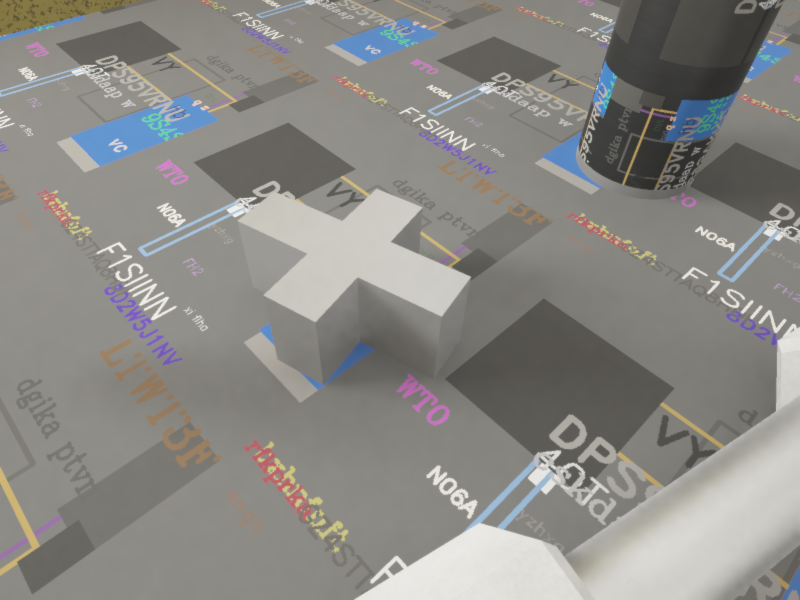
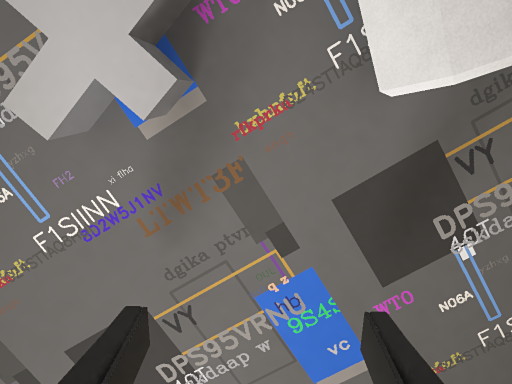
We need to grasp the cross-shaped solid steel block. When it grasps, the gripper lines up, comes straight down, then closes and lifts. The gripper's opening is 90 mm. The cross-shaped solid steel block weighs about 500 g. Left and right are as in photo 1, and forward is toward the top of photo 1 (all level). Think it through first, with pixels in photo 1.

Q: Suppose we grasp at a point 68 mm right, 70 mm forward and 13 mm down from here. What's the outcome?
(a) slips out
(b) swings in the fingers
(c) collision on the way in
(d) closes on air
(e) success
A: Open fingertips: [251, 214] and [254, 422]
Their height above the table: 11 mm
Way in: clear.
The fingers overlap it by 20 mm from their tips.
They meet a corner or a slope.
That's too steep for friction to hold.
Answer: a
